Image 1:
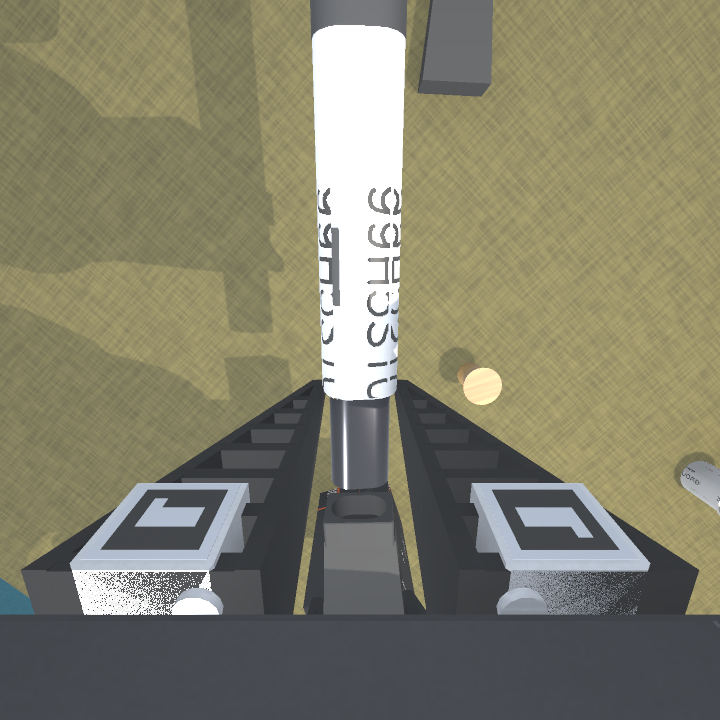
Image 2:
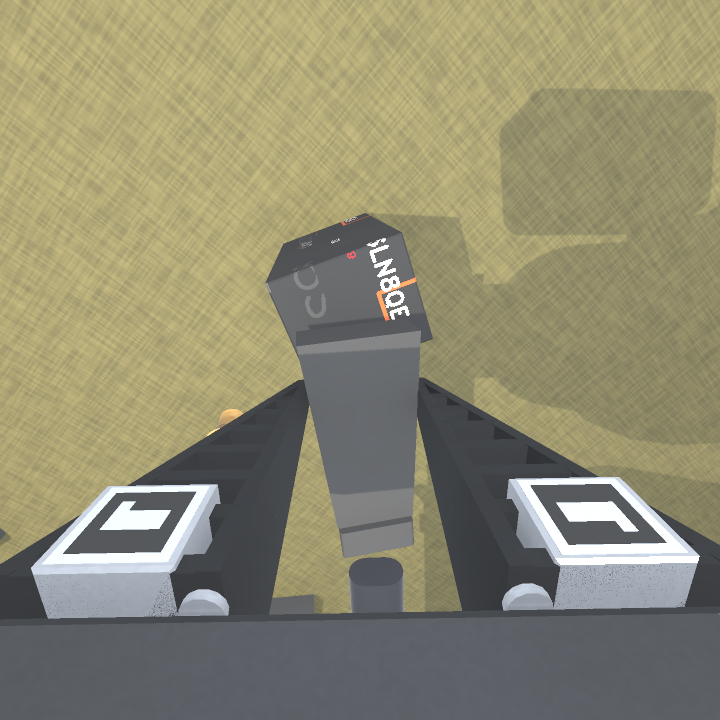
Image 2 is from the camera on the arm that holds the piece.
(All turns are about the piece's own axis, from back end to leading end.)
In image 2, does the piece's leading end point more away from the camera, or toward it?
away

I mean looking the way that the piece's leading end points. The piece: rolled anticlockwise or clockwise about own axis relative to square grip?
anticlockwise
